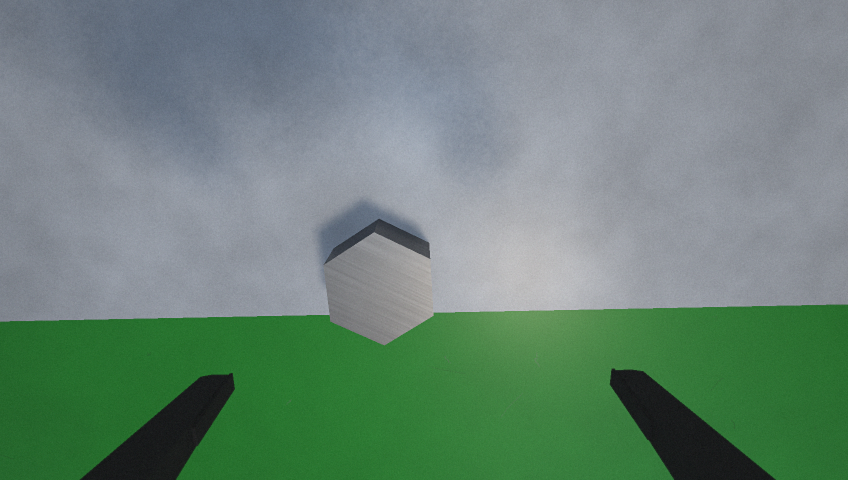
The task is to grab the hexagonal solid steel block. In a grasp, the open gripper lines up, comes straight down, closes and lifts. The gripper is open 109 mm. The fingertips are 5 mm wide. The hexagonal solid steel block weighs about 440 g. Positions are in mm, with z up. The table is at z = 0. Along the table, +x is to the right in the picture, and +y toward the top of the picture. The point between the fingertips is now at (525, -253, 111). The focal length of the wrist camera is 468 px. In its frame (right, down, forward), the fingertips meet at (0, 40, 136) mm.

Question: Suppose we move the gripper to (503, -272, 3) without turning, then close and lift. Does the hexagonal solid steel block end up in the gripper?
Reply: Yes.
